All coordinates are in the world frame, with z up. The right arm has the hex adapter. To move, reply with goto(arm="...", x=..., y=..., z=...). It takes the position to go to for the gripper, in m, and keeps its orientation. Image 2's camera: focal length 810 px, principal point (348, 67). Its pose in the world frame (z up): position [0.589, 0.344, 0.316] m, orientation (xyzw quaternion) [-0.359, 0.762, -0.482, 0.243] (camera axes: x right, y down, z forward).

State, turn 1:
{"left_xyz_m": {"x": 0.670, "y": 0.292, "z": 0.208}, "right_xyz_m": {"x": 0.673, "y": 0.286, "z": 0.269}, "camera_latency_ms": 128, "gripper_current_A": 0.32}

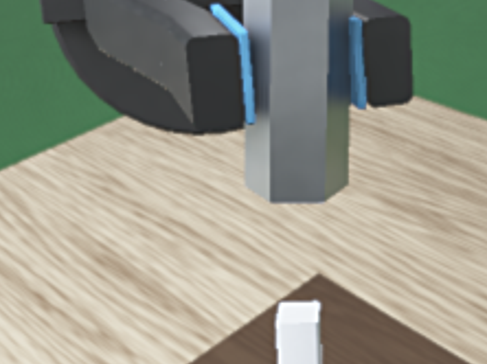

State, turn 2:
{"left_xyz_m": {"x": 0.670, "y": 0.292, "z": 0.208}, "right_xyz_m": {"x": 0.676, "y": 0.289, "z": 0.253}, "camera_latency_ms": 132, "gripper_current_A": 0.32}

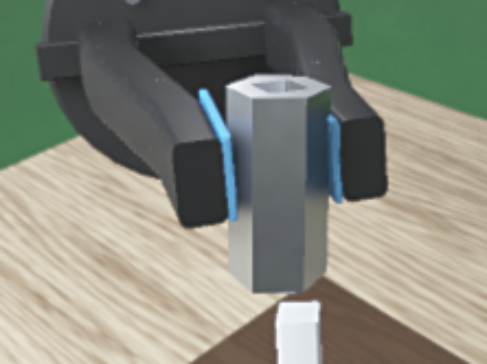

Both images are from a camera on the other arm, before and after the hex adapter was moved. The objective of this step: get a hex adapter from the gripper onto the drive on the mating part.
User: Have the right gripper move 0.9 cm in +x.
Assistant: goto(arm="right", x=0.685, y=0.289, z=0.253)
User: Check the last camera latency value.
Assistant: 132 ms
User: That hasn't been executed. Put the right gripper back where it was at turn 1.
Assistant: goto(arm="right", x=0.673, y=0.286, z=0.269)
